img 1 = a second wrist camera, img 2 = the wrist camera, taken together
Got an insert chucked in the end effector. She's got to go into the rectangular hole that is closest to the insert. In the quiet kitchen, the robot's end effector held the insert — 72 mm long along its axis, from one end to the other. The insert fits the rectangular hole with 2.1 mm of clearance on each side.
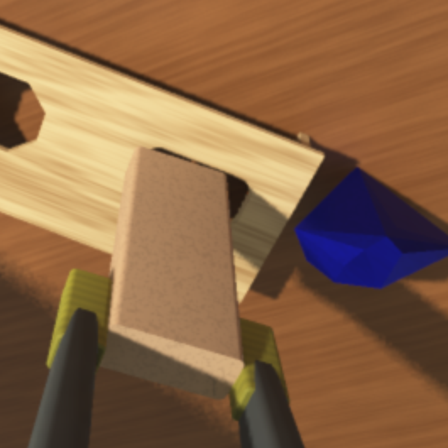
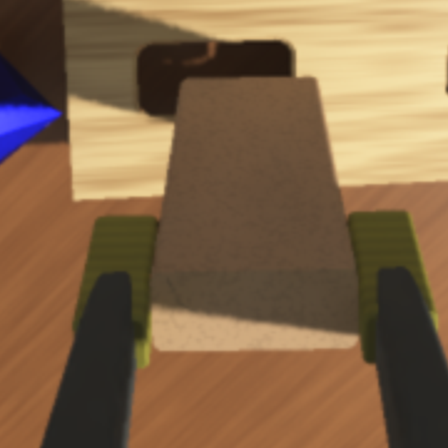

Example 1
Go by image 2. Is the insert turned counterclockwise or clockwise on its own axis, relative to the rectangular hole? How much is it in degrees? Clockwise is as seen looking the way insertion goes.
counterclockwise, 1°

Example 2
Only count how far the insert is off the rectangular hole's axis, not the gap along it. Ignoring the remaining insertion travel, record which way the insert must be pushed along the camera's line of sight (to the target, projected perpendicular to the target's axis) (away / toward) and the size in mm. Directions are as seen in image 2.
Toward, 5.5 mm

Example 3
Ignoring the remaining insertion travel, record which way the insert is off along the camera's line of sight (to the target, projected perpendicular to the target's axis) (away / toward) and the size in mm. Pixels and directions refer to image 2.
Away, 5.5 mm

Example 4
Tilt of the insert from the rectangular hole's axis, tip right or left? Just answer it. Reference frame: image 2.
right

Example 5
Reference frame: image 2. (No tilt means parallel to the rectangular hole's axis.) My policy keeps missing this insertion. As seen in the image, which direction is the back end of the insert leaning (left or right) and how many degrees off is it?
Left, 5 degrees

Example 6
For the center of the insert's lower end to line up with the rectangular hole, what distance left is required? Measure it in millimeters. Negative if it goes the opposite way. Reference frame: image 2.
+6.2

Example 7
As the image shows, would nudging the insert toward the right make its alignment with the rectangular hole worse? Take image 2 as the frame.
Yes
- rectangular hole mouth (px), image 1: (193, 187)
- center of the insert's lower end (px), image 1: (175, 176)
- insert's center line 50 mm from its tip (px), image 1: (171, 291)
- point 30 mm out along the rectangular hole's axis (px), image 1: (184, 245)
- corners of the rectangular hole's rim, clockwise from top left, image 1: (152, 146), (253, 185), (231, 226), (134, 188)
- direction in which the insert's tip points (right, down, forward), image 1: [0.04, -0.45, 0.89]
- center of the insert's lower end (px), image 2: (250, 105)
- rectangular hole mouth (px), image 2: (215, 80)
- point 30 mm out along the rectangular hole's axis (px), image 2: (225, 140)
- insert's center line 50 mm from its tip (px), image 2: (252, 230)
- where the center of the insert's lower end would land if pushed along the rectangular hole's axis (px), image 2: (247, 96)
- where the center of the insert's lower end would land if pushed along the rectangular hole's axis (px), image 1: (177, 168)

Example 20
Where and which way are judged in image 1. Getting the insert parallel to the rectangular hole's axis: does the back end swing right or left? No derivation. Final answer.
left

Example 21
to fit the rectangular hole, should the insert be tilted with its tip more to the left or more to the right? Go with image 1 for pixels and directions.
right

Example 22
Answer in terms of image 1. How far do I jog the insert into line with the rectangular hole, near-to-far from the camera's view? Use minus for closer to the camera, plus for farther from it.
+5.7 mm

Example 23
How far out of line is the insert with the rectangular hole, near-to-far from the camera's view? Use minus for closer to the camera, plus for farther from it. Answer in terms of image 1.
-5.7 mm
